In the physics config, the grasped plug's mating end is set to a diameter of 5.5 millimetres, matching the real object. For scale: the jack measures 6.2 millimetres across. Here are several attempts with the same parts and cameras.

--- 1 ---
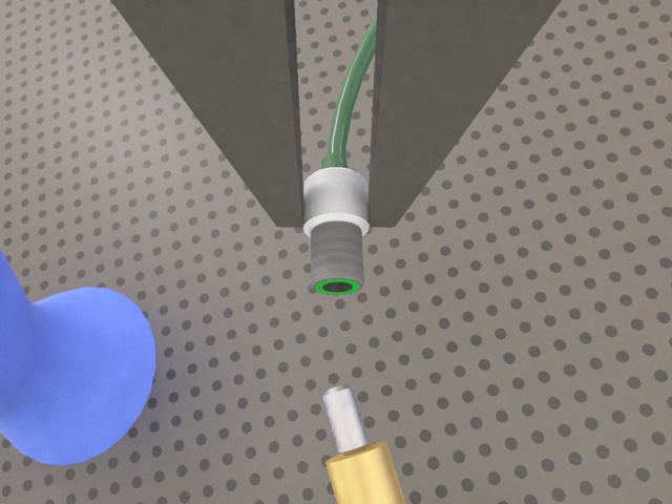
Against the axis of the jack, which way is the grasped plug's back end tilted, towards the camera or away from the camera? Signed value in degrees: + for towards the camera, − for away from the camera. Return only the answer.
-9
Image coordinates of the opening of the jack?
x=337, y=287
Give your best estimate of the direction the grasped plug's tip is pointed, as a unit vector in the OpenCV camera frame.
[-0.30, -0.92, 0.26]

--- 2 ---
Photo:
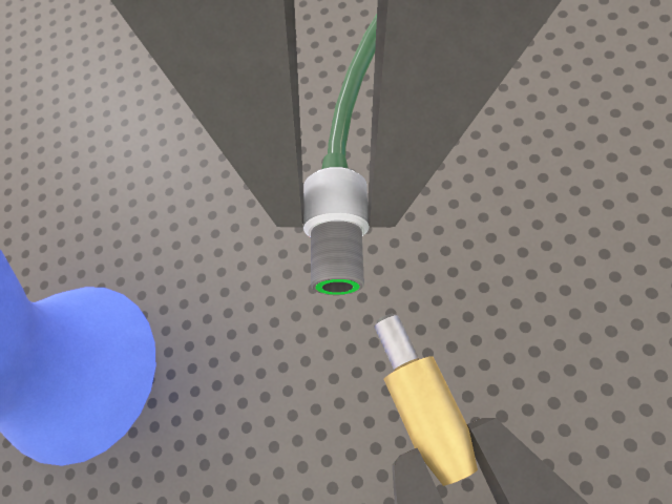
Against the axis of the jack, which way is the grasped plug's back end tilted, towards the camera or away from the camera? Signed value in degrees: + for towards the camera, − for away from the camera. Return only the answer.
-2
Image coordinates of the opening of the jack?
x=337, y=287
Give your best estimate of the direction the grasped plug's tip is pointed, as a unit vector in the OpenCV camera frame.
[-0.39, -0.85, 0.37]

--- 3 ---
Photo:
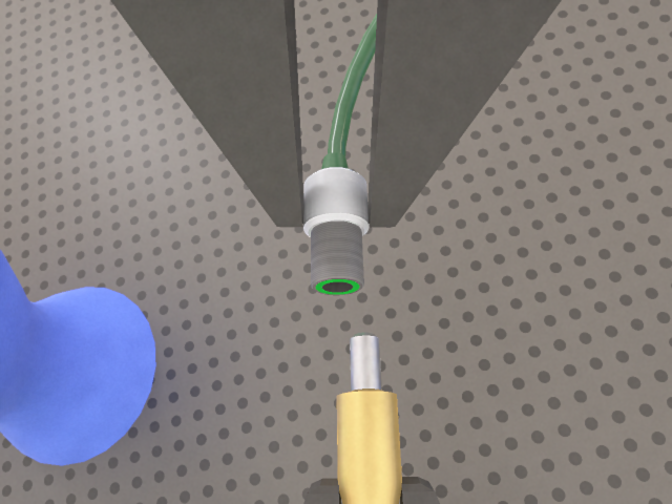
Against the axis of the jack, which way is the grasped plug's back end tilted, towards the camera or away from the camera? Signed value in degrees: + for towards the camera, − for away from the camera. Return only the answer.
0
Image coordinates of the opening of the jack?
x=337, y=287
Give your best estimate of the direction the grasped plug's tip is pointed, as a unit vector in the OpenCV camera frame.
[-0.01, -0.91, 0.41]
